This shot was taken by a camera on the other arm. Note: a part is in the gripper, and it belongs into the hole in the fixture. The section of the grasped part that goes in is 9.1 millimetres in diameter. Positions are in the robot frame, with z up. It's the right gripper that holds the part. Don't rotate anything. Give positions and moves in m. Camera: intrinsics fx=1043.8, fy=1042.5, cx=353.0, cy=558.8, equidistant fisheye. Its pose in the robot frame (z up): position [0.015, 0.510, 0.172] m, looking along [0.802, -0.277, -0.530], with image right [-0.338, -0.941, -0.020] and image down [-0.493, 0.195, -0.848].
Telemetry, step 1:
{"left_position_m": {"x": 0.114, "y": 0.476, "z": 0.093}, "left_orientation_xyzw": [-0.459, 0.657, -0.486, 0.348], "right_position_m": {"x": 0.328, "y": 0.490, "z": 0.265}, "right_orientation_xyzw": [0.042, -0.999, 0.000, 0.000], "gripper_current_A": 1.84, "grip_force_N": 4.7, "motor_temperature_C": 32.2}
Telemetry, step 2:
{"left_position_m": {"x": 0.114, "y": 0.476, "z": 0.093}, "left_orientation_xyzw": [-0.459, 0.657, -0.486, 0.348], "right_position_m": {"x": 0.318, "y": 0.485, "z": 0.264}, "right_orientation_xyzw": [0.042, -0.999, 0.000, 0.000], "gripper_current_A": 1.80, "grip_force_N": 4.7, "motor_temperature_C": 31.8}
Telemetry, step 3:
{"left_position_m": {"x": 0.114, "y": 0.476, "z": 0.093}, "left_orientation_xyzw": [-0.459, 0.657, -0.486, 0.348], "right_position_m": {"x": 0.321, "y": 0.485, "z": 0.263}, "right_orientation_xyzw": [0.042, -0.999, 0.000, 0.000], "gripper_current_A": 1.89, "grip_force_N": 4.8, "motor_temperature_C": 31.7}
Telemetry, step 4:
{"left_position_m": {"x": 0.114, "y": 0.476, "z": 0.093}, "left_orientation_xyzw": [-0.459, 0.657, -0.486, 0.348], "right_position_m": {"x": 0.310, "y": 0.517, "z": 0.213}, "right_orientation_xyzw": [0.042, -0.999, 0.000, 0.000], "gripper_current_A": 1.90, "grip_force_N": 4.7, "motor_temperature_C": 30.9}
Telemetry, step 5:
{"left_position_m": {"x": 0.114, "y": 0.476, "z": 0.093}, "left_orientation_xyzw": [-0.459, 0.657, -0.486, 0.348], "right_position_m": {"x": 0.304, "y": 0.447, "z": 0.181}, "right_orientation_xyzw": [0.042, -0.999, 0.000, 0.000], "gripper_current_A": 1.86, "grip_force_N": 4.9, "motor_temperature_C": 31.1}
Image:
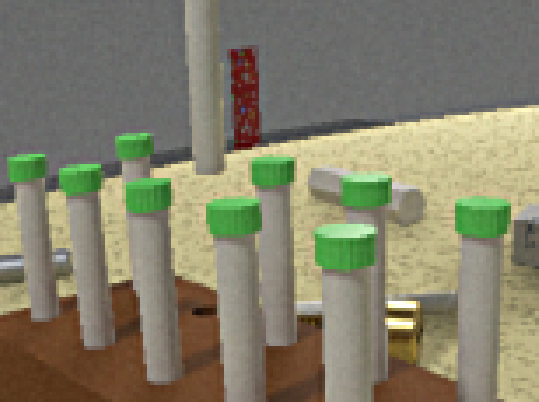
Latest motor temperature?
31.1 C
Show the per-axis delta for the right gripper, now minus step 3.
{"x": -0.017, "y": -0.038, "z": -0.082}
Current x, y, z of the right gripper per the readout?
{"x": 0.304, "y": 0.447, "z": 0.181}
